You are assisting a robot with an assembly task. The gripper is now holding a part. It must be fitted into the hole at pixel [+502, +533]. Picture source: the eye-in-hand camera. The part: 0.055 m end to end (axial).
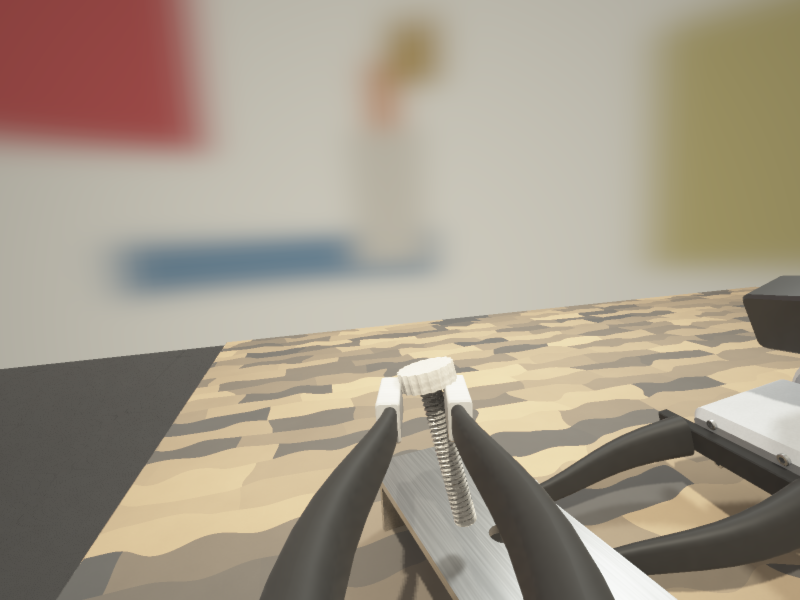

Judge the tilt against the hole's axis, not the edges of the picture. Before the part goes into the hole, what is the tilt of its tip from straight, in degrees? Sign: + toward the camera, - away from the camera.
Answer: +2°

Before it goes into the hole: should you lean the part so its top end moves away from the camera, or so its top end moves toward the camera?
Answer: toward

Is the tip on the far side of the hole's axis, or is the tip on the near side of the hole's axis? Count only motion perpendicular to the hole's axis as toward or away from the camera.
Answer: Near side

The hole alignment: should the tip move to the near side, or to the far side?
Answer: Far side

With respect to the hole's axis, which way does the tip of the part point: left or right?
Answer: Right
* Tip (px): (465, 520)
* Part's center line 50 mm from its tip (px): (428, 381)
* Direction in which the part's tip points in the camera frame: [0.26, 0.96, 0.07]
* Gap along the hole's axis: 10.0 mm
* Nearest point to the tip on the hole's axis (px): (501, 508)
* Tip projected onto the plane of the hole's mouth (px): (466, 546)
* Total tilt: 13 degrees
